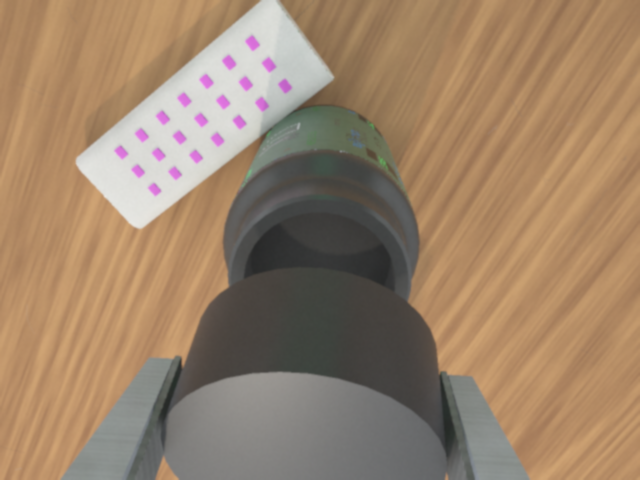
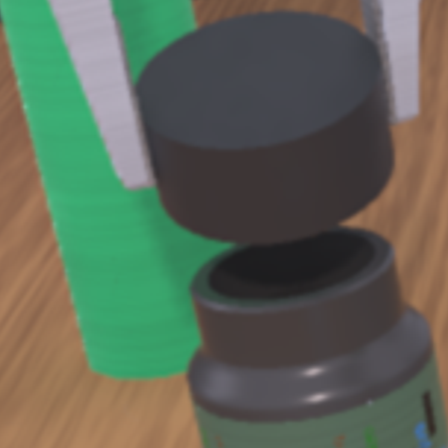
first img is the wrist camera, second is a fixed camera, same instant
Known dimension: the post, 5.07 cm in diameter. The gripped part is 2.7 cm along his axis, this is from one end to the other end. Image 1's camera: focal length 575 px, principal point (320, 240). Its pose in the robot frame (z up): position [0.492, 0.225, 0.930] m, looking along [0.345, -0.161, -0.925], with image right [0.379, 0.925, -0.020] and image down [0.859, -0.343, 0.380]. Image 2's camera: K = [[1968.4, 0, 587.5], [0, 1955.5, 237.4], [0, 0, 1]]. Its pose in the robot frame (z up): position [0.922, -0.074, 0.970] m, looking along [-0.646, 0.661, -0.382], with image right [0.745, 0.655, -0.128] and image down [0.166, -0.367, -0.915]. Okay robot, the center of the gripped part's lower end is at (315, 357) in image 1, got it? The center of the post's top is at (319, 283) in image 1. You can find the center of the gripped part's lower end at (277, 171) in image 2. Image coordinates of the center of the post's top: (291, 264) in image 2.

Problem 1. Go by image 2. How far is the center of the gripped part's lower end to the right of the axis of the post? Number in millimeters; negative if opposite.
1.1

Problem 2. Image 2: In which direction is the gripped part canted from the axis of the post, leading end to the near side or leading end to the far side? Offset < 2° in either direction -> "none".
Far side

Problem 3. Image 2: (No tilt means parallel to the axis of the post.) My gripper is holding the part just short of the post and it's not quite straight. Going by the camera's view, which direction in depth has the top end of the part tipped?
Toward the camera

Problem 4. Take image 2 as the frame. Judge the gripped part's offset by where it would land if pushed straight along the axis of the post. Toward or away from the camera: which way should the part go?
Away from the camera

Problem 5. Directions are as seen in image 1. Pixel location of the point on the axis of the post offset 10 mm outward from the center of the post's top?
(318, 301)

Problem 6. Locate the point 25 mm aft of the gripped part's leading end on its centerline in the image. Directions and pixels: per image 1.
(303, 454)

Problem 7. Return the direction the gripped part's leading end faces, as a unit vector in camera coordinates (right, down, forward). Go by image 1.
[0.09, -0.62, 0.78]

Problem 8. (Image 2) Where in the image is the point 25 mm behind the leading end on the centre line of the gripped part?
(259, 84)

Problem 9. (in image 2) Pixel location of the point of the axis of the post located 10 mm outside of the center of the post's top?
(284, 227)

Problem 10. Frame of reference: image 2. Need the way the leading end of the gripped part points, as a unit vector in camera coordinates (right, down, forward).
[0.07, 0.78, 0.62]

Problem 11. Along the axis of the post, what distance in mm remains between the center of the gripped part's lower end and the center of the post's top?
26.6 mm

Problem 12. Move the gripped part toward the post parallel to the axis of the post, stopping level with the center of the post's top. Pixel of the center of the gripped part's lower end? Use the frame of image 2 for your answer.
(297, 272)

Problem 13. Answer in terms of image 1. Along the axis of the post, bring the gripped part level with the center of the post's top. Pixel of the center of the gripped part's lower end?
(317, 303)
